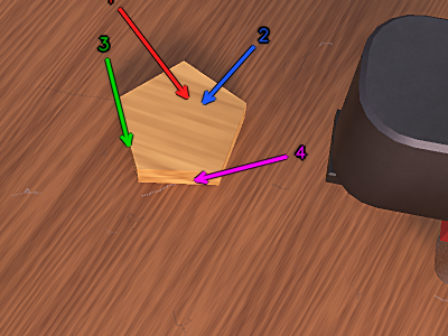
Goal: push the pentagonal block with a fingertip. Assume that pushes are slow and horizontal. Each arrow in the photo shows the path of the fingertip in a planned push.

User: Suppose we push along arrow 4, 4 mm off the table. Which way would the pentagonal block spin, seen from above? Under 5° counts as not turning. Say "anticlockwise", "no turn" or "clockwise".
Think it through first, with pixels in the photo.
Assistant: The push goes from (285, 156) to (196, 179).
In the photo, it goes mostly left.
The center of mass is at (181, 127).
The push's line passes below the center of mass.
Pushing left, below the center of mass, turns it clockwise.
Answer: clockwise
